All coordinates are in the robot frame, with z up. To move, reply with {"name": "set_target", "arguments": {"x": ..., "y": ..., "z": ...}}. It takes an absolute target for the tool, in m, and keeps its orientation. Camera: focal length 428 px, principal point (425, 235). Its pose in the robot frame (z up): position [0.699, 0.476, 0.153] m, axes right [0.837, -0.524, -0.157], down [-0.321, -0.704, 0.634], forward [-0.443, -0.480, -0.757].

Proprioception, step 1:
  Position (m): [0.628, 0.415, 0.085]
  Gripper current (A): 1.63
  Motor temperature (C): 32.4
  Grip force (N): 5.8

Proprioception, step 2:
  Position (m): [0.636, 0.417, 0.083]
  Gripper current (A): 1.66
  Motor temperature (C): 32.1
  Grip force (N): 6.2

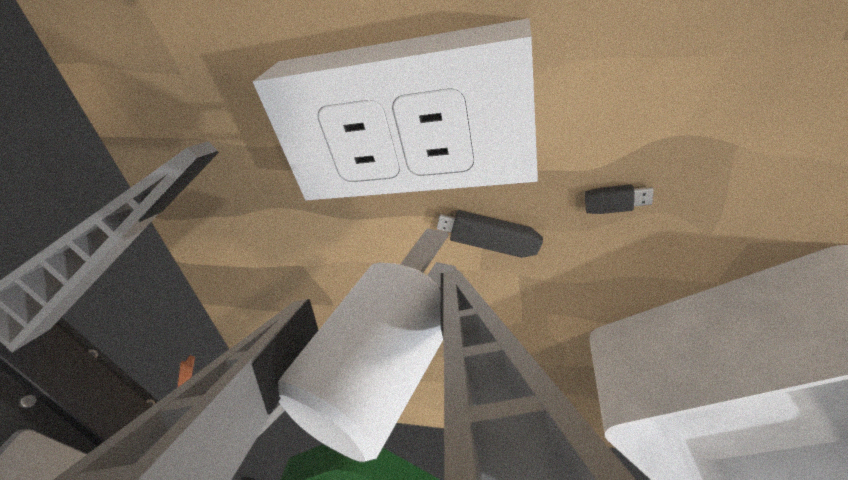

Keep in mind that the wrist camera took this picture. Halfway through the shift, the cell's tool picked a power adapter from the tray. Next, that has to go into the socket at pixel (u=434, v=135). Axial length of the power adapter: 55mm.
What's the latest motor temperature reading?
32.1 C
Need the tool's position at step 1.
[0.628, 0.415, 0.085]
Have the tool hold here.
{"name": "set_target", "arguments": {"x": 0.636, "y": 0.417, "z": 0.083}}
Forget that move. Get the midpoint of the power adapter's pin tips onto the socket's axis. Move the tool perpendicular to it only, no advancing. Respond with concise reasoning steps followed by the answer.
Now at [0.636, 0.417, 0.083]
Move by [-0.001, 0.015, 0.000]
x: 0.636 - 0.001 = 0.635
y: 0.417 + 0.015 = 0.432
z: 0.083 + 0.000 = 0.083
Answer: {"name": "set_target", "arguments": {"x": 0.635, "y": 0.432, "z": 0.083}}
